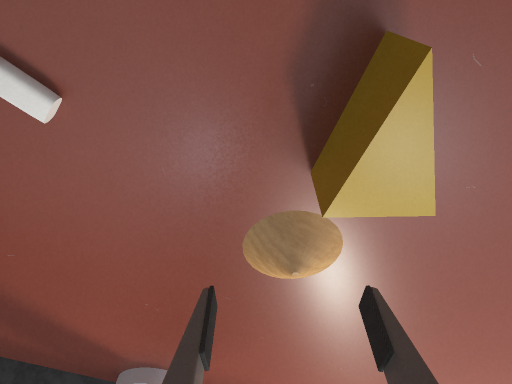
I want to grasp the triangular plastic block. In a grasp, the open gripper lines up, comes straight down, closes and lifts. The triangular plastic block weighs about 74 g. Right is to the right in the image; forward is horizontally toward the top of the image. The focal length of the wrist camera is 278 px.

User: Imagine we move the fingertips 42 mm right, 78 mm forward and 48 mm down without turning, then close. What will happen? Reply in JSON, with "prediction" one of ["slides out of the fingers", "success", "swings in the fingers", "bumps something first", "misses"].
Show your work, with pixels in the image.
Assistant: Open fingertips: (335, 43) and (495, 40)
Their height above the table: 33 mm
Way in: clear.
The fingers overlap it by 7 mm from their tips.
Width at the pads: 3 mm
Once gripped, the pads press on it about 20° from head-on.
Weight: about 74 g
Center of mass: (376, 151), 46 mm horizontally from the middle of where it's gripped
The pads can hold that.
Answer: {"prediction": "success"}
